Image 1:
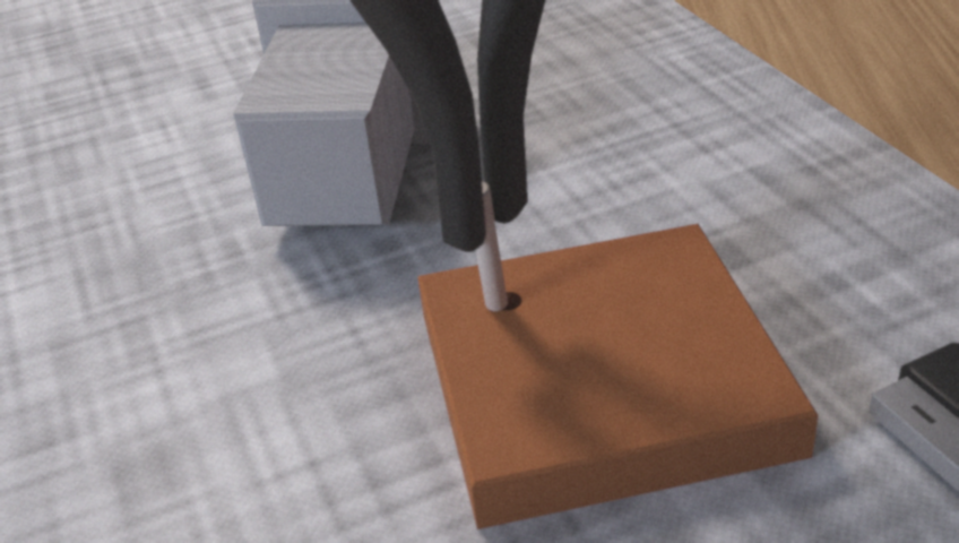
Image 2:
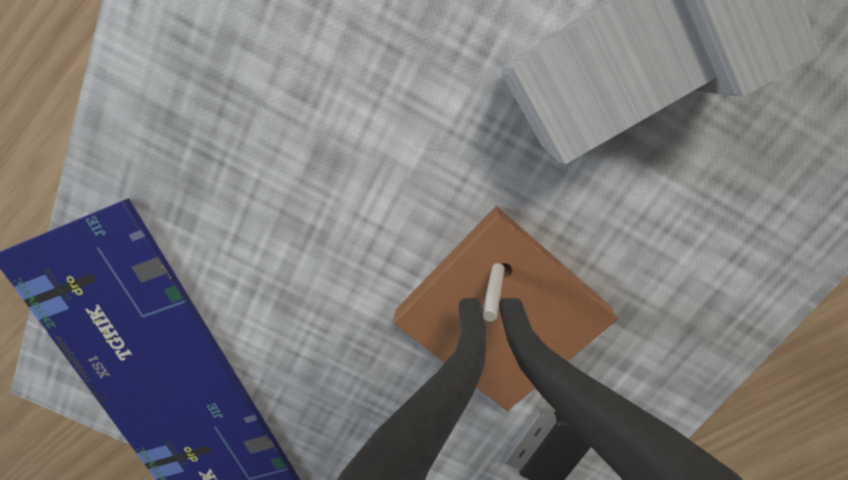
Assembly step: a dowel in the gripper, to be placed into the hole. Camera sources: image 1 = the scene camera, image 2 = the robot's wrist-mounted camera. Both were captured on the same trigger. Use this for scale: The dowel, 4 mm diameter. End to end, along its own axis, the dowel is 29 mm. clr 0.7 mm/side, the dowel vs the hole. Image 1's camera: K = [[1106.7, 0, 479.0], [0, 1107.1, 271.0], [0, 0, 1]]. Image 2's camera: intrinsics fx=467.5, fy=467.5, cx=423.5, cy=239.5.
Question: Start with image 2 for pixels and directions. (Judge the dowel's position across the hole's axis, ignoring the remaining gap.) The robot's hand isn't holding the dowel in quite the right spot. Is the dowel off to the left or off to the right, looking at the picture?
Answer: It's off to the left.
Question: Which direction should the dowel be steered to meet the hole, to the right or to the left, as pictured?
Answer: It should be steered to the right.
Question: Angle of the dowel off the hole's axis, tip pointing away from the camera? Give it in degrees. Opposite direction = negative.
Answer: -2
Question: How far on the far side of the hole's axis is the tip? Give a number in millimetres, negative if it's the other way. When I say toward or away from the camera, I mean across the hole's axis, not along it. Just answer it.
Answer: -1.3
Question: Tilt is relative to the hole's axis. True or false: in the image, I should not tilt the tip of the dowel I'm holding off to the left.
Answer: False
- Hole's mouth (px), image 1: [507, 301]
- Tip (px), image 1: [496, 303]
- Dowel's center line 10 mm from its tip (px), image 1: [490, 266]
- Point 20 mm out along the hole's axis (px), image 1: [499, 211]
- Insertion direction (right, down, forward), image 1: [0.08, 0.78, 0.62]
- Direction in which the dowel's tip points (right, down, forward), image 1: [0.12, 0.67, 0.73]
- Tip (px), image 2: [498, 268]
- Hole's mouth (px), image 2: [504, 270]
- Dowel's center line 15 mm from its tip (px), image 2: [494, 291]
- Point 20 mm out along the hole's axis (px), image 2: [510, 298]
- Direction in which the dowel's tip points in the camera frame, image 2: [0.22, -0.40, 0.89]
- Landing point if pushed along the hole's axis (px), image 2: [498, 267]
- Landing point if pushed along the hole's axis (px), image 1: [496, 305]
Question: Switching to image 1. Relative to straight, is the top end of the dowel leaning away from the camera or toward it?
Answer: It leans 9 degrees toward the camera.
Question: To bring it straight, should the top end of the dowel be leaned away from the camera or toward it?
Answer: Lean it 9 degrees away from the camera.
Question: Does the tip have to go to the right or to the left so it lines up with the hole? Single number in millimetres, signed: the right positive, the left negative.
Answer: 2.0
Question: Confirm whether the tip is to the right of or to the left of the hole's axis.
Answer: Left
